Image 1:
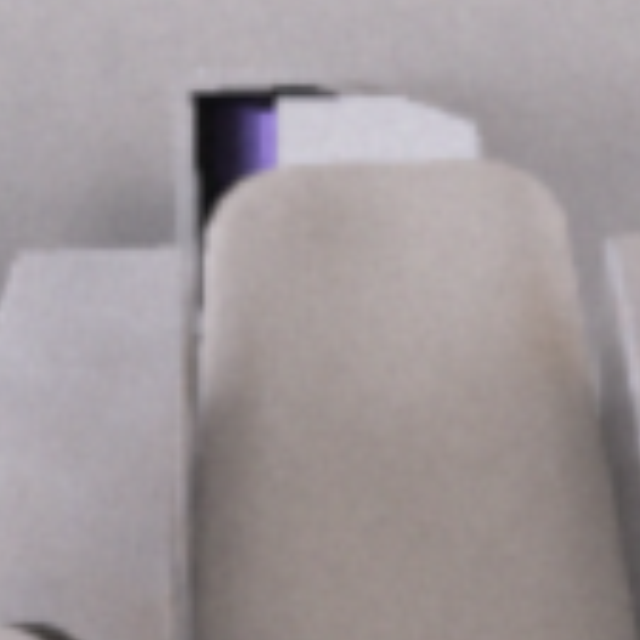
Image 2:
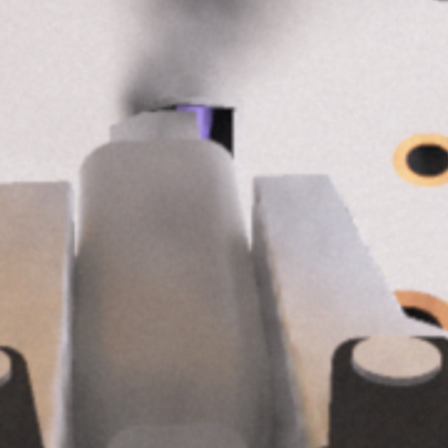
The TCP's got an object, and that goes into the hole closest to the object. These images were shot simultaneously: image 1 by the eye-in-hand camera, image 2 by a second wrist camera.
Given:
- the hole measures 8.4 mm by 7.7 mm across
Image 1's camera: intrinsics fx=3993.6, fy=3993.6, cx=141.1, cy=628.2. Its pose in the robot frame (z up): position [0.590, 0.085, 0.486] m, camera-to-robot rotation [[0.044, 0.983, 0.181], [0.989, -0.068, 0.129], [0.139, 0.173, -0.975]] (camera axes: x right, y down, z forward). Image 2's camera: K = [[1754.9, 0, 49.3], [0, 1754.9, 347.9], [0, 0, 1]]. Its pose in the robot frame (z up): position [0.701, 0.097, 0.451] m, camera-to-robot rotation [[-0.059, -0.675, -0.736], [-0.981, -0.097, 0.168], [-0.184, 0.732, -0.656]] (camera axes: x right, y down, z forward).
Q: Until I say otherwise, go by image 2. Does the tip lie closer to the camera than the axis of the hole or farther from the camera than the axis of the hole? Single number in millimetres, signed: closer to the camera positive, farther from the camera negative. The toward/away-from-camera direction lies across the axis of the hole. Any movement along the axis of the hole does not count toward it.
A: -0.5
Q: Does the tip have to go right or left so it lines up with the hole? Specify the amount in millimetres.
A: right, 2.7 mm
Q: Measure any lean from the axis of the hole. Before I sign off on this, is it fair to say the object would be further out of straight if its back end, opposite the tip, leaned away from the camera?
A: No
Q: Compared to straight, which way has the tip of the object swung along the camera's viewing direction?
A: Away from the camera
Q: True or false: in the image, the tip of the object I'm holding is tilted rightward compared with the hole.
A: False
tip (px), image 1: (377, 194)
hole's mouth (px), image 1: (295, 197)
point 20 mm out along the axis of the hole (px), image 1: (402, 238)
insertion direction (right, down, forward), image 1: [-0.14, -0.17, 0.98]
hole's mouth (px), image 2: (188, 141)
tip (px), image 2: (153, 154)
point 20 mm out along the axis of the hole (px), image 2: (155, 309)
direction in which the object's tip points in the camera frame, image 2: [0.02, -0.48, 0.87]
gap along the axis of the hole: 1.9 mm
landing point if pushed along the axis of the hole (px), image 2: (156, 139)
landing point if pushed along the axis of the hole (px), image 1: (367, 191)
